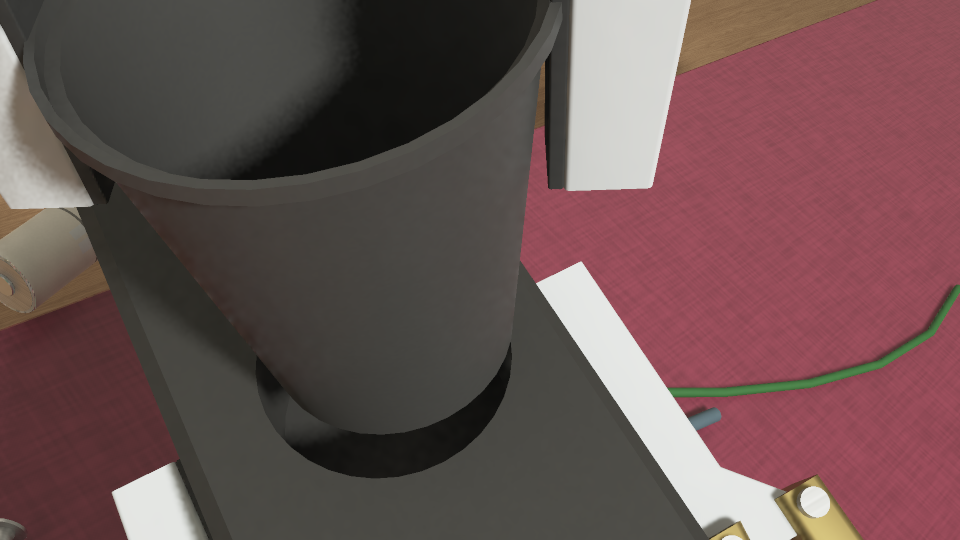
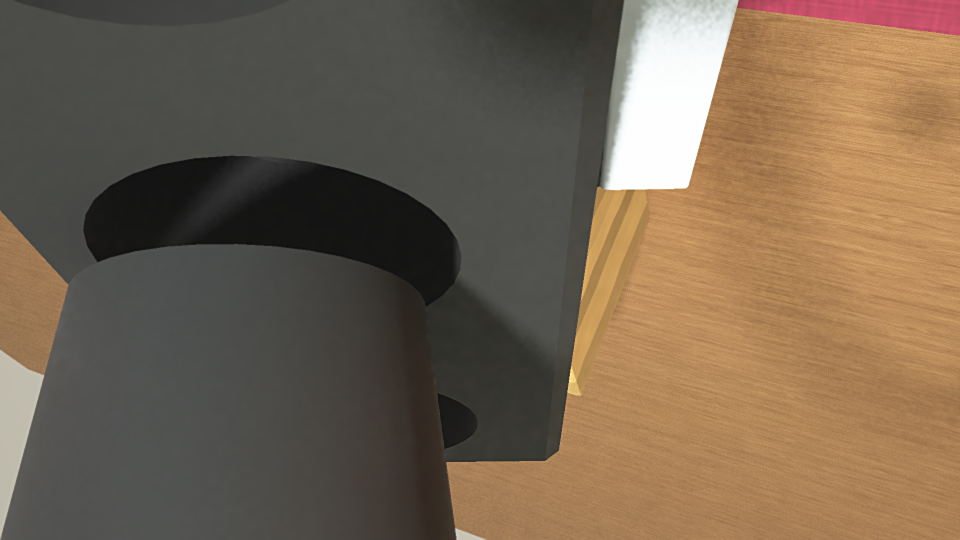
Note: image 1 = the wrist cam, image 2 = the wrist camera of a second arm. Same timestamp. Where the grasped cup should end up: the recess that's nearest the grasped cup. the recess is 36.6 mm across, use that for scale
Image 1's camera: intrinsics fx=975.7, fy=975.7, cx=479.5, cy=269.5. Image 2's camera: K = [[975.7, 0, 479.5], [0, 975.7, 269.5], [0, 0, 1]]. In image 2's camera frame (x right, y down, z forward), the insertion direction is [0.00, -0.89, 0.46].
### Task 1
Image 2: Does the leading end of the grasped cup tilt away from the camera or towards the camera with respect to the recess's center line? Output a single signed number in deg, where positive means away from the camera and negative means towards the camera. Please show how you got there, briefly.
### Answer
If it were straight, the grasped cup would be seen about 66° from end-on
It's seen about 72° from end-on
Its back end leans 72 - 66 = 6° away from the camera, so its leading end points towards the camera
So: -6
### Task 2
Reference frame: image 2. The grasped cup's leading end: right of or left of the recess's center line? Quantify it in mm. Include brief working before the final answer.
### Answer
Leading end at (252, 307), recess at (278, 258)
Gap along the axis ≈ 4.7 mm
Pushed straight in, it lands at (257, 264)
Its miss has a component of 19.6 px left
Scale that way ≈ 10.19 px/mm
Offset = 19.6 / 10.19 = 1.9 mm
So: Left, 1.9 mm
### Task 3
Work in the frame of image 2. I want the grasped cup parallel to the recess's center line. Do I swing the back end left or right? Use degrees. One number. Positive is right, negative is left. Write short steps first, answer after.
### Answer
Leading end at (252, 307)
20 mm back along its center line: (241, 514)
If it were straight, that would be at (230, 510)
The difference has a component of 11.4 px right
At about 11.31 px/mm, that's 11.4 / 11.31 = 1.0 mm
Its back end leans asin(1.0 / 20) = 3° that way, so its leading end points left
So: -3
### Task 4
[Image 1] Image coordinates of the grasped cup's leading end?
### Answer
(391, 324)
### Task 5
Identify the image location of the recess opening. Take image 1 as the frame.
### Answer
(384, 354)
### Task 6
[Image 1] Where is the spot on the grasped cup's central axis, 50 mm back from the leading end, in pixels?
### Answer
(311, 47)
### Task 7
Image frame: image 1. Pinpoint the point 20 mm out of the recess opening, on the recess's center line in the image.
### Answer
(368, 284)
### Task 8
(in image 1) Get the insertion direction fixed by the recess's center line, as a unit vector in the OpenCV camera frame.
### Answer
[0.01, 0.52, 0.86]
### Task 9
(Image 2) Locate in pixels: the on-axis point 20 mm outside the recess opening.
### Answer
(258, 453)
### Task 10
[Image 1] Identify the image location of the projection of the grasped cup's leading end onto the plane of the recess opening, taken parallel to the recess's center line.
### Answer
(394, 340)
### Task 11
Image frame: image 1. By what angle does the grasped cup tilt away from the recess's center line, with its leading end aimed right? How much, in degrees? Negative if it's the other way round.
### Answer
+3
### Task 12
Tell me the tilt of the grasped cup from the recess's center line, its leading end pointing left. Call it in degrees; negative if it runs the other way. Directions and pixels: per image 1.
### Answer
-3
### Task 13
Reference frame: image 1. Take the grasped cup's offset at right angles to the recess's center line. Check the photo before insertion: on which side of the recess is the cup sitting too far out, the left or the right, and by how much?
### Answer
The right, 1.9 mm
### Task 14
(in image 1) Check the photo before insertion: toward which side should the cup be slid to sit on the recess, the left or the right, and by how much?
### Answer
The left, 1.9 mm
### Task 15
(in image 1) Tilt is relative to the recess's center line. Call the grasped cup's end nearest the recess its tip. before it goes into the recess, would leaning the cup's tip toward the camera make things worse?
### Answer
yes
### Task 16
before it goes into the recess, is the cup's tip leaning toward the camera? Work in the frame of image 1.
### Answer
yes
